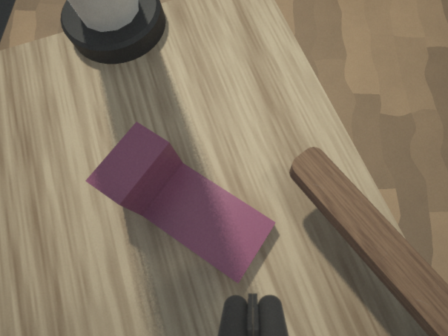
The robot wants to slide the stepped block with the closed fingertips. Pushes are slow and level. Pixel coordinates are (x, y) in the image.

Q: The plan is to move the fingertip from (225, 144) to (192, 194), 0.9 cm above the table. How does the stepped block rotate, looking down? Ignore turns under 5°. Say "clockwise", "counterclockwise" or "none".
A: clockwise
